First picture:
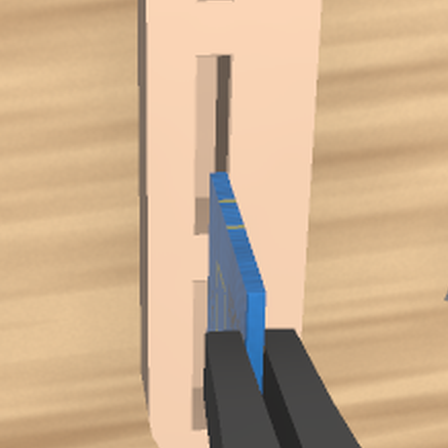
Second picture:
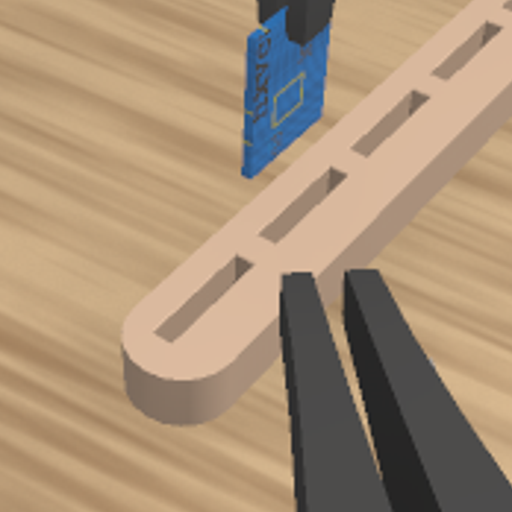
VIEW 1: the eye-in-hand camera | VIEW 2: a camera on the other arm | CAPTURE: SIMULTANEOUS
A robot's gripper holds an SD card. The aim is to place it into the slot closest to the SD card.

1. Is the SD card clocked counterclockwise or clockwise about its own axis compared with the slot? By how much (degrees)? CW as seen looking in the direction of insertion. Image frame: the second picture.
0°
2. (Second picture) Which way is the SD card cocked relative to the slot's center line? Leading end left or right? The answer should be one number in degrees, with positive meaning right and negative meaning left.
0
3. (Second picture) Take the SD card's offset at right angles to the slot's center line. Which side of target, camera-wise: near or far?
Near.
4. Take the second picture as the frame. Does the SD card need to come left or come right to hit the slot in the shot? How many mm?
Right, 5.1 mm
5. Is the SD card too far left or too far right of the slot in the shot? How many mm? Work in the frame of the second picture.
Left, 5.1 mm
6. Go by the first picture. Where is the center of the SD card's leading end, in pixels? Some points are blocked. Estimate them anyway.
[216, 257]
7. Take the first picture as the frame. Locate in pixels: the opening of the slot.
[212, 149]
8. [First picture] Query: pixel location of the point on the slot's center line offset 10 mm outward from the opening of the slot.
[221, 178]
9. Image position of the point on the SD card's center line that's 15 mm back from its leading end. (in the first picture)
[232, 313]
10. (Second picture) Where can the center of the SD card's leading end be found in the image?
[282, 146]
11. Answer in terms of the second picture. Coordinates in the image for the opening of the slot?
[303, 203]
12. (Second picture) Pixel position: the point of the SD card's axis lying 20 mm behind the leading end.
[288, 62]
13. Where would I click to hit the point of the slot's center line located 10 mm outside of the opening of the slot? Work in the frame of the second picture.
[307, 166]
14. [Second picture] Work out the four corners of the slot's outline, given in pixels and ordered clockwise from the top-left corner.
[257, 233], [330, 165], [347, 174], [275, 243]
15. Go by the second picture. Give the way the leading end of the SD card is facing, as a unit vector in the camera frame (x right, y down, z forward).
[-0.02, 0.66, 0.75]
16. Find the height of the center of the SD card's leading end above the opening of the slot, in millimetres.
19.1 mm
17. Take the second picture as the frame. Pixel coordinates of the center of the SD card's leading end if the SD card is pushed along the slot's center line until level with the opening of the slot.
[277, 217]
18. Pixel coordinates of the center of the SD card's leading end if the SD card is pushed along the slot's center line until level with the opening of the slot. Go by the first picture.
[198, 195]
